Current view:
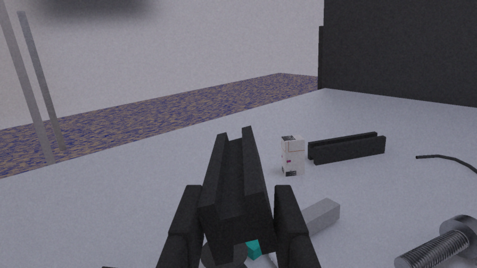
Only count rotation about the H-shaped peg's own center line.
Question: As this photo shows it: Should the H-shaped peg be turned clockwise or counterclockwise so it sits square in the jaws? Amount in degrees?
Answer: 16° clockwise

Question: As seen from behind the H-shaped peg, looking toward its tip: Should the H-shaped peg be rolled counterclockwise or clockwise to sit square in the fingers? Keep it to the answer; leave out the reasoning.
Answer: Clockwise

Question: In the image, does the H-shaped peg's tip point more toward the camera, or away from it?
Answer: Away
